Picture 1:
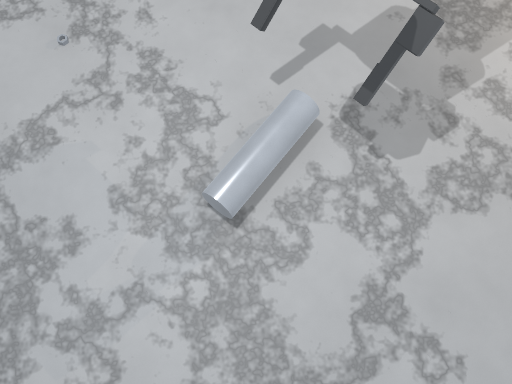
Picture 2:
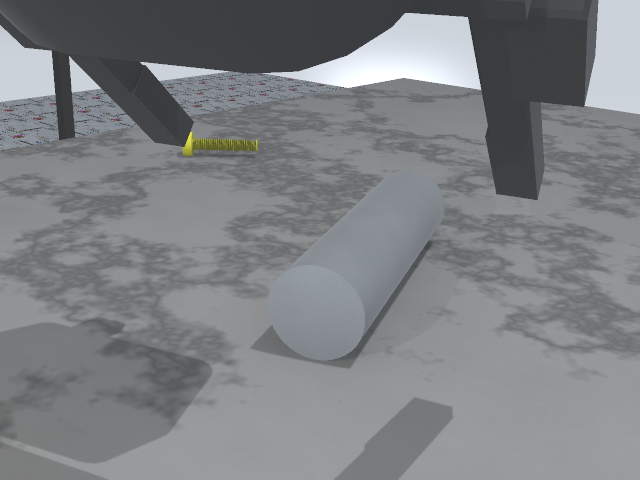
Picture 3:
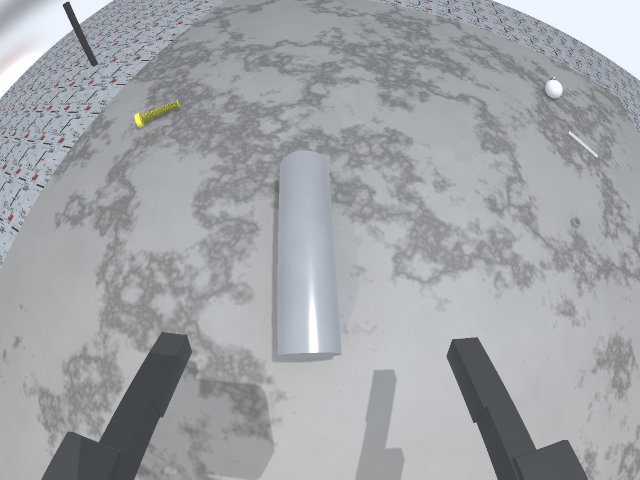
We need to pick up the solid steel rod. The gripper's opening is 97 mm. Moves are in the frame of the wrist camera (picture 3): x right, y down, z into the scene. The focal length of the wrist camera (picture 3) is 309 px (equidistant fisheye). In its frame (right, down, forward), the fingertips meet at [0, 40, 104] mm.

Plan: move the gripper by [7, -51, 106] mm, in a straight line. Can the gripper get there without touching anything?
No

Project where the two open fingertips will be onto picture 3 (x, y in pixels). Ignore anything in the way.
[259, 222] and [399, 224]

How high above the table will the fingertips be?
-2 mm
